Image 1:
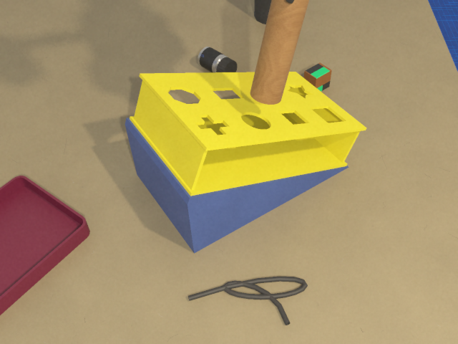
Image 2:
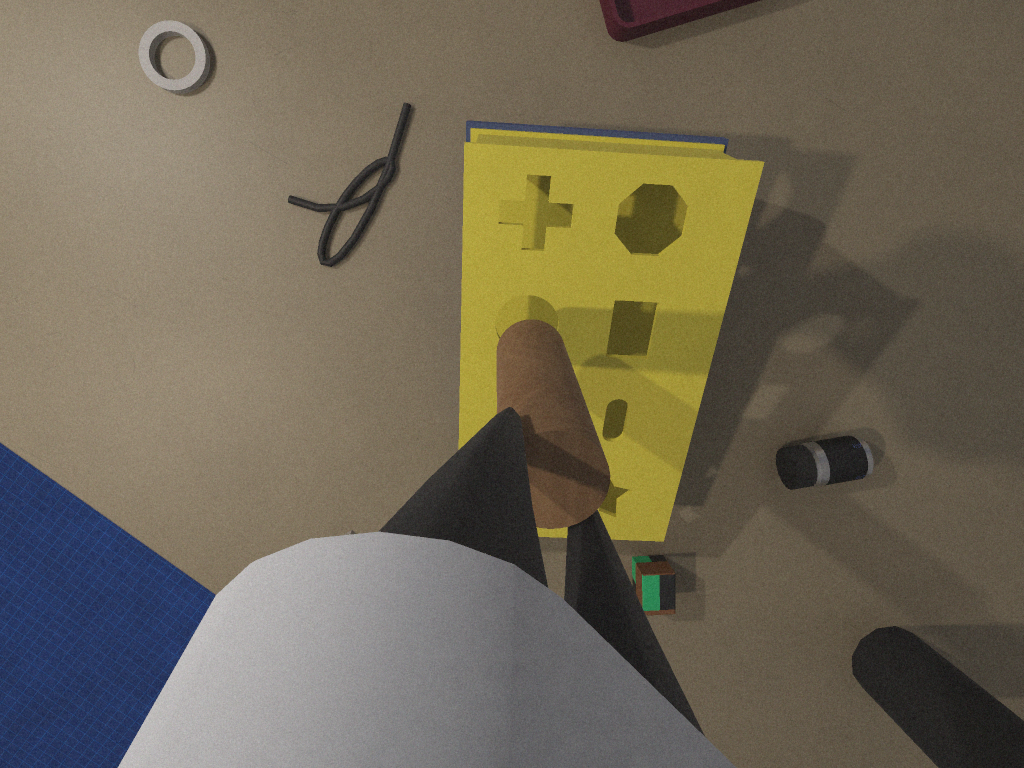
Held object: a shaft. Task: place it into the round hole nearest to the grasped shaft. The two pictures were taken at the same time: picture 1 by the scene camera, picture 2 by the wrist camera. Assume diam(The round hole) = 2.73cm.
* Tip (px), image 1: (265, 95)
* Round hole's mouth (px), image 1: (256, 120)
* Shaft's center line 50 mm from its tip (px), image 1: (279, 40)
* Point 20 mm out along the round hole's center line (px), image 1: (263, 100)
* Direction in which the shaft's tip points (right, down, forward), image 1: [-0.17, 0.76, 0.63]
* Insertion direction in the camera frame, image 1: [-0.30, 0.78, 0.55]
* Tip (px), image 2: (530, 352)
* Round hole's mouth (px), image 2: (527, 324)
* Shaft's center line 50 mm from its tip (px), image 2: (539, 403)
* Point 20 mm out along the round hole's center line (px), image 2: (528, 345)
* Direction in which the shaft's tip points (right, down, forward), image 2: [-0.03, -0.37, 0.93]
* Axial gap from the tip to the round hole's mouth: 24 mm
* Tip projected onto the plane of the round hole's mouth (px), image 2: (528, 326)
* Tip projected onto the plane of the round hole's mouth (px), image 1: (256, 120)
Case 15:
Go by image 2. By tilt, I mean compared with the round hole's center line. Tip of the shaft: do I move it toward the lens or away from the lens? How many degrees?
Toward the lens, 8°
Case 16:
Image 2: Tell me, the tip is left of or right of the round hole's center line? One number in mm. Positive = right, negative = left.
1
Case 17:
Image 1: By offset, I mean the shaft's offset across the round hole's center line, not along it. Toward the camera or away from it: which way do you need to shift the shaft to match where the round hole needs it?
Toward
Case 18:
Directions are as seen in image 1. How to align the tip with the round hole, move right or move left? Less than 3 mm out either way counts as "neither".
neither
